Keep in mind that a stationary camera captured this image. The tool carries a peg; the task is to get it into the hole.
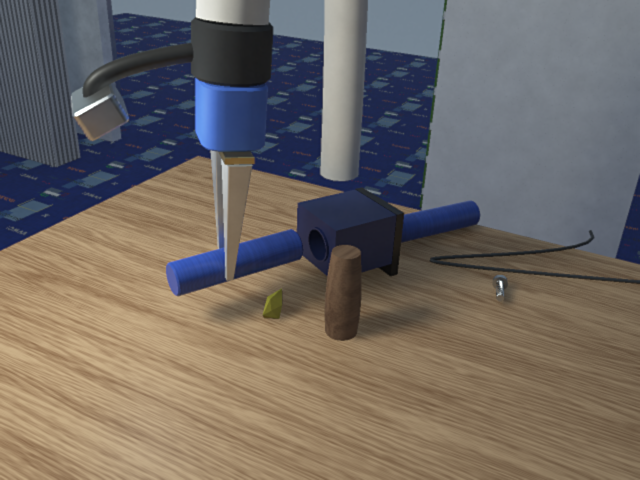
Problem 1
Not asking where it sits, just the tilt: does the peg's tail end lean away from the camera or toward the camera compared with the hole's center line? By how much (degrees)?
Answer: away, 0.7°
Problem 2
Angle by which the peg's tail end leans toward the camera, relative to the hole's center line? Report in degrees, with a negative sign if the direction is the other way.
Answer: -0.7
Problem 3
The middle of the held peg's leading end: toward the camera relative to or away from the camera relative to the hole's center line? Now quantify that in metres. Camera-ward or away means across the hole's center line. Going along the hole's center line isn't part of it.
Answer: toward, 0.004 m
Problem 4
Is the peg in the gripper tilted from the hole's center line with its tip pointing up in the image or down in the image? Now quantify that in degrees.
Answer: up, 1.2°
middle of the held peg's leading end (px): (295, 244)
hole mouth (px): (317, 244)
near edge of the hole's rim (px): (324, 242)
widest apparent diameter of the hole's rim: 32 px
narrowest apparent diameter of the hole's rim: 16 px
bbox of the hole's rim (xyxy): [308, 229, 325, 260]
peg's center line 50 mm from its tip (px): (248, 257)
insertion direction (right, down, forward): [0.84, -0.22, 0.49]
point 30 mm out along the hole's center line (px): (290, 252)
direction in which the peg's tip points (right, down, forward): [0.84, -0.25, 0.48]
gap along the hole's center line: 0.025 m
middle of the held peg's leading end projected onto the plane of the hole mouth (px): (317, 238)
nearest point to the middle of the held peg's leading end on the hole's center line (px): (295, 250)
